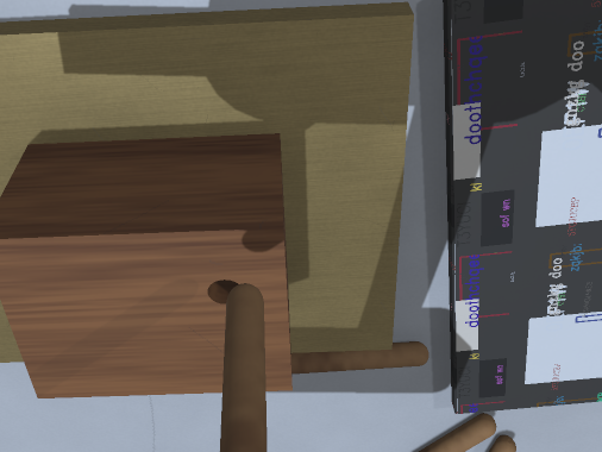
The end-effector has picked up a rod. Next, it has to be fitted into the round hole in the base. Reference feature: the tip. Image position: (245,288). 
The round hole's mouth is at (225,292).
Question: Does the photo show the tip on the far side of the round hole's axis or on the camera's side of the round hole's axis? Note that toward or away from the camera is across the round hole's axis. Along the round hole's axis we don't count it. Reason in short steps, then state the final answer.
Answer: Tip at (245,288), round hole at (225,292)
Gap along the axis ≈ 9.1 mm
Pushed straight in, it lands at (246,247)
Its miss has a component of 45.7 px towards the camera
Scale that way ≈ 3.69 px/mm
Offset = 45.7 / 3.69 = 12.4 mm
=> Camera's side
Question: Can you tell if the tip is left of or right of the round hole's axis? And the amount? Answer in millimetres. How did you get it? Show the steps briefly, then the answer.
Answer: Tip at (245,288), round hole at (225,292)
Gap along the axis ≈ 9.1 mm
Pushed straight in, it lands at (246,247)
Its miss has a component of 19.0 px right
Scale that way ≈ 5.3 px/mm
Offset = 19.0 / 5.3 = 3.6 mm
=> Right, 3.6 mm
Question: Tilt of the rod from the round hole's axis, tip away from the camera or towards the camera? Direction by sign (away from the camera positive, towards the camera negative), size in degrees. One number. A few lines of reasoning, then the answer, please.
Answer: Tip at (245,288)
20 mm back along its center line: (244,402)
If it were straight, that would be at (241,406)
The difference has a component of 4.3 px towards the camera
At about 4.18 px/mm, that's 4.3 / 4.18 = 1.0 mm
Its back end leans asin(1.0 / 20) = 3° that way, so its tip points away from the camera
=> 3
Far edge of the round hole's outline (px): (224,304)
